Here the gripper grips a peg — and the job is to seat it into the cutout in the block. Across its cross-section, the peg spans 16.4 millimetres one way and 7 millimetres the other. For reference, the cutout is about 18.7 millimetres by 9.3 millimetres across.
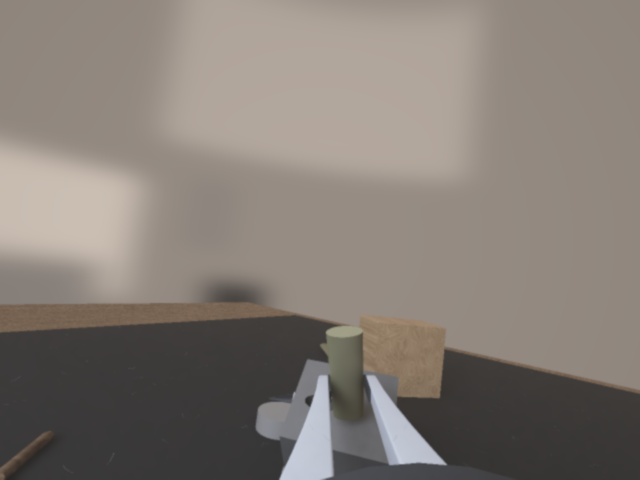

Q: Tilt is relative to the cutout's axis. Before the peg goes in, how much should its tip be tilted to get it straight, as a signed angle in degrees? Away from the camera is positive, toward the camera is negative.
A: +2°

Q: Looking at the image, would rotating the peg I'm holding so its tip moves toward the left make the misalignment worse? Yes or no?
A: No

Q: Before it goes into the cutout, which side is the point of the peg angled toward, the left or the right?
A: It's angled toward the right.

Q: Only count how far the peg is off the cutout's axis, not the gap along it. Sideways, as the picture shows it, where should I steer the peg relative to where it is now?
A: Further left

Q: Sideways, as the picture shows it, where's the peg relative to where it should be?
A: Too far right

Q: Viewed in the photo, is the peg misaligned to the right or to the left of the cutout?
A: Right

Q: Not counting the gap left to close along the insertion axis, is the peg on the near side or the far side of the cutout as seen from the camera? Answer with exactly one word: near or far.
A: near

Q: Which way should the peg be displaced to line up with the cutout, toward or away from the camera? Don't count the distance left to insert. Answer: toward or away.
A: away

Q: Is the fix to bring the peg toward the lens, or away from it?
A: Away from the lens, 11.0 mm.

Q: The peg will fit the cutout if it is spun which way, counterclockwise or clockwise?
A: clockwise
